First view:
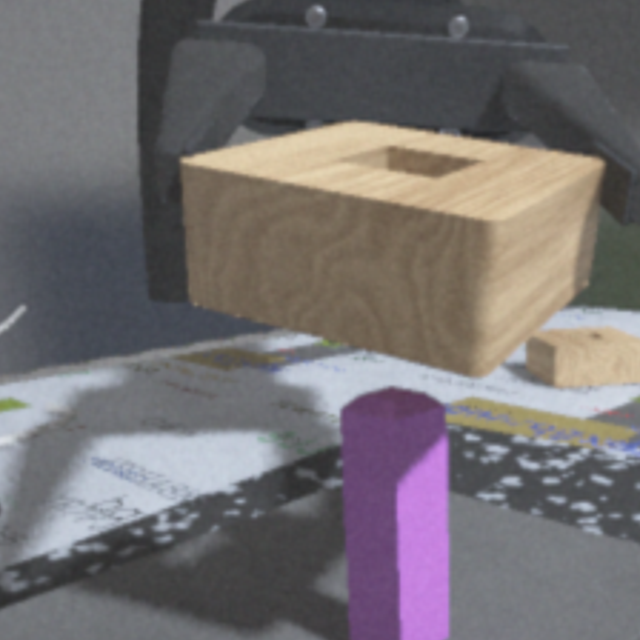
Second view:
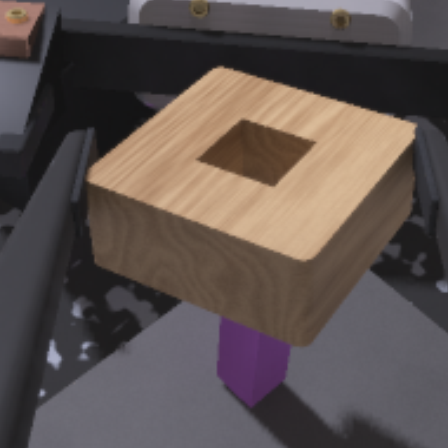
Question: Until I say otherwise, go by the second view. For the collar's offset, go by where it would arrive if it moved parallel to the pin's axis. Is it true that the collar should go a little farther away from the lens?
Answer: Yes
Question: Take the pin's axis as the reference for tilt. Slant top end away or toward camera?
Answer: toward
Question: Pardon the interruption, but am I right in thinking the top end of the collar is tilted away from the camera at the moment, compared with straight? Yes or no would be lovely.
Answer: Yes
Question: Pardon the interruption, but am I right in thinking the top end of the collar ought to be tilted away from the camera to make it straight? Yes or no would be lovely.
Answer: No
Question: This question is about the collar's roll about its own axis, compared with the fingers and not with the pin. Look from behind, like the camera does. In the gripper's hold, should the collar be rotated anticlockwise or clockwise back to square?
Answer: It should be rotated anticlockwise by 31 degrees.
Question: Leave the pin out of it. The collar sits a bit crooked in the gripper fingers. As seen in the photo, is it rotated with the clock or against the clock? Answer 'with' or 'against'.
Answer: with
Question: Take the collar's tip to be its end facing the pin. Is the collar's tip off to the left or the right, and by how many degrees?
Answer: The right, 5°
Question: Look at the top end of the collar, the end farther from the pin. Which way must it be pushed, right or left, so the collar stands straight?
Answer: Right
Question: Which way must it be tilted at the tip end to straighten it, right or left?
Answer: left
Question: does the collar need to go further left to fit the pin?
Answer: no
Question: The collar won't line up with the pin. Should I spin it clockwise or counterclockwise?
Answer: Spin it 15° clockwise.
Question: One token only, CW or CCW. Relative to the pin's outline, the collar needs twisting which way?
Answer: CW
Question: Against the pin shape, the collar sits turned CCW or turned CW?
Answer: CCW
